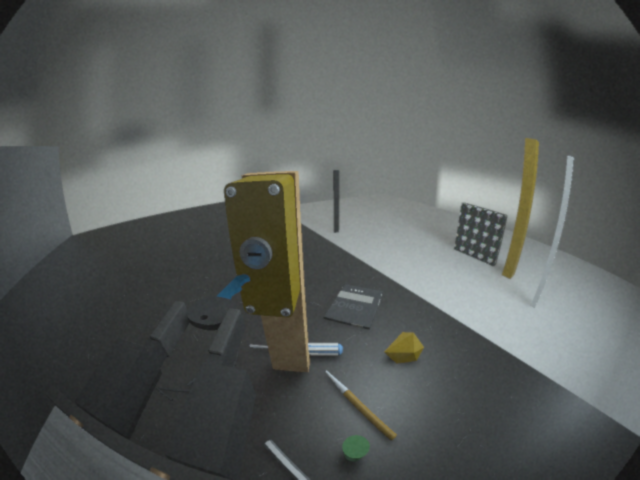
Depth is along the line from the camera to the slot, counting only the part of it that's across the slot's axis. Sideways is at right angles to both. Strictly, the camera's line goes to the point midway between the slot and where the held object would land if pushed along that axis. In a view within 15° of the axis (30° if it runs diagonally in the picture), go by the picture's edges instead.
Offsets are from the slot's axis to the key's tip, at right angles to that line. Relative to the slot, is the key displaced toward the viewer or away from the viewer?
Away from the viewer
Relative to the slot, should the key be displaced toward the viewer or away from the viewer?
Toward the viewer
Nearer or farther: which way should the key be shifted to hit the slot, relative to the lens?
Nearer
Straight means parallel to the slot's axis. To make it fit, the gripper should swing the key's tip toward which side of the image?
Left
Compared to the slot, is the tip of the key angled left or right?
Right.
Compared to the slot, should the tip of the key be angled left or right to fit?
Left.
